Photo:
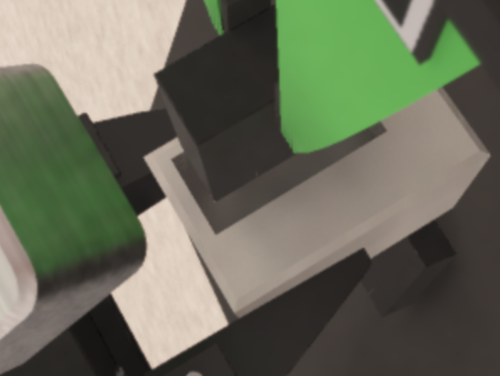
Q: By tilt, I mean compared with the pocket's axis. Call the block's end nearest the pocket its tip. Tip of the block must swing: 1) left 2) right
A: 2

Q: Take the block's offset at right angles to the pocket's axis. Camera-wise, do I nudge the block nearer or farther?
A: nearer

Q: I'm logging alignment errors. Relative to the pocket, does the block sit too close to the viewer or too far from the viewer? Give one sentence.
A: It sits too far from the viewer.
